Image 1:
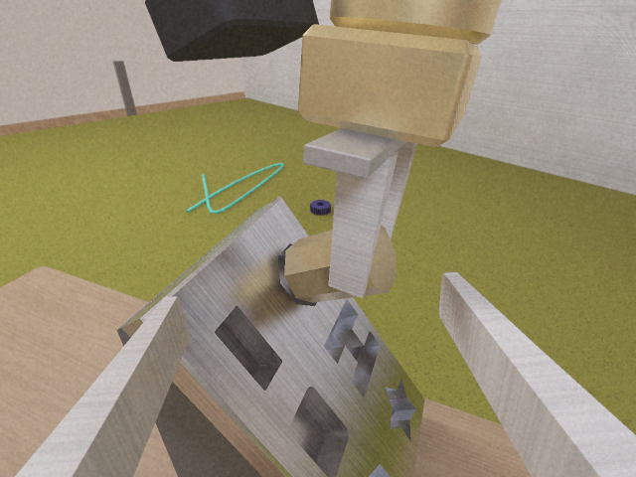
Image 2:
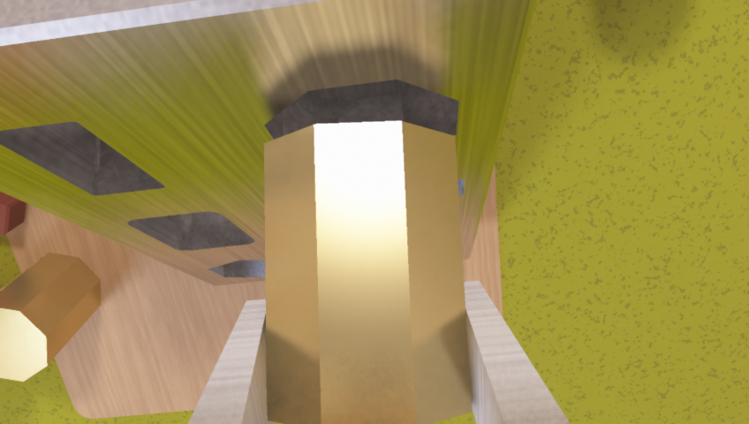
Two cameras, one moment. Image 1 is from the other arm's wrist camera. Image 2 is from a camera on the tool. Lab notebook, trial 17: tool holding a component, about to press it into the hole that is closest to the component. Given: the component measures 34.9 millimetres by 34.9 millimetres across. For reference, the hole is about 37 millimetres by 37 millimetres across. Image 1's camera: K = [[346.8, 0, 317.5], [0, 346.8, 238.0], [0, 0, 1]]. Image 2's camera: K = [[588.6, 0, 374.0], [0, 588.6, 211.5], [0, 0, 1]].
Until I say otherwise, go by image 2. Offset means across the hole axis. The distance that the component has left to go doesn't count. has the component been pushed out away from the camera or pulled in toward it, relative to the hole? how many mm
pulled in toward the camera, 2 mm
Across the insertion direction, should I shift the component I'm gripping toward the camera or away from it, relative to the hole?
I should shift it away from the camera.
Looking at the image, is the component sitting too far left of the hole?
Yes
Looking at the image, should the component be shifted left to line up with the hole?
No
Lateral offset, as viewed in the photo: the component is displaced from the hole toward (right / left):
Left
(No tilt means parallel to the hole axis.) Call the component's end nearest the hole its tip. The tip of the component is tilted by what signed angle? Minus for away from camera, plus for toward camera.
+8°
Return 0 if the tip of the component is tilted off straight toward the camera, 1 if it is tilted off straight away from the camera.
0
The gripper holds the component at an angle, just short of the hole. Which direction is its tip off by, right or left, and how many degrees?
Right, 3 degrees
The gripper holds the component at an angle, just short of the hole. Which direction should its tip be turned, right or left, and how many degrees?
Left, 3 degrees
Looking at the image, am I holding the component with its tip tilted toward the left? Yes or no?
No
